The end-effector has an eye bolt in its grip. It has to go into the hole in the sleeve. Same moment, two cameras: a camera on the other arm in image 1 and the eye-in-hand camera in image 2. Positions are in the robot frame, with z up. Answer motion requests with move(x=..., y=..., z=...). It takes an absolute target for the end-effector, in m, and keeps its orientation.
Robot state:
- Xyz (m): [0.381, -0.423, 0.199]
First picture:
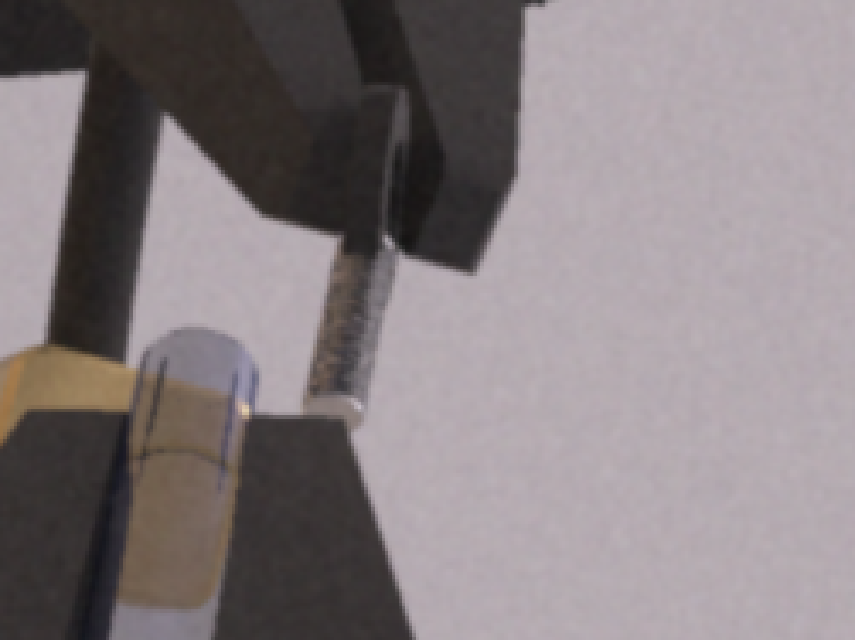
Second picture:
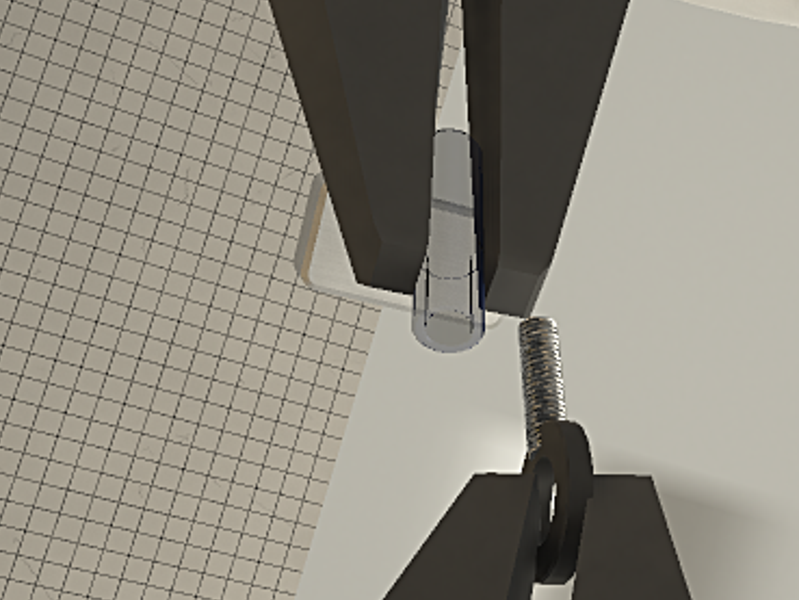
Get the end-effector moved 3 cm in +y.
move(x=0.381, y=-0.393, z=0.199)
